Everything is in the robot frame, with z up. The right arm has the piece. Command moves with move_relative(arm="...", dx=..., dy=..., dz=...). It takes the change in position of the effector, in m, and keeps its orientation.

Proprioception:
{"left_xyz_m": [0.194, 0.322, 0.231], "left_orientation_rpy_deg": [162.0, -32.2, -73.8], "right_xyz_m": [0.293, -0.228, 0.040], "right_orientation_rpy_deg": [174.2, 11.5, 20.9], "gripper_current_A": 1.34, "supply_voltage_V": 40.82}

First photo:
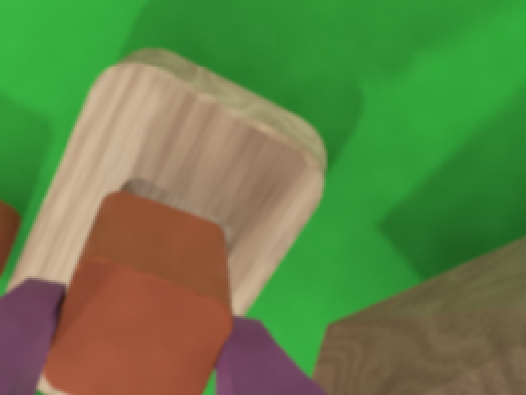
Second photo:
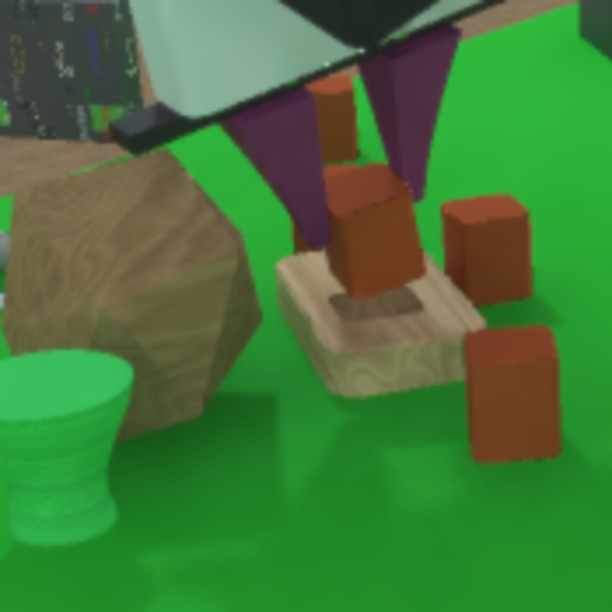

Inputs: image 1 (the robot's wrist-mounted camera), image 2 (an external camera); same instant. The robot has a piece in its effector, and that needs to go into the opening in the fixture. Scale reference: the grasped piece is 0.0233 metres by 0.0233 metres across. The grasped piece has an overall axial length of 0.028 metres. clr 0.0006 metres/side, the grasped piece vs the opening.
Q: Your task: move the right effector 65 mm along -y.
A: move_relative(arm="right", dx=0.000, dy=-0.065, dz=0.000)
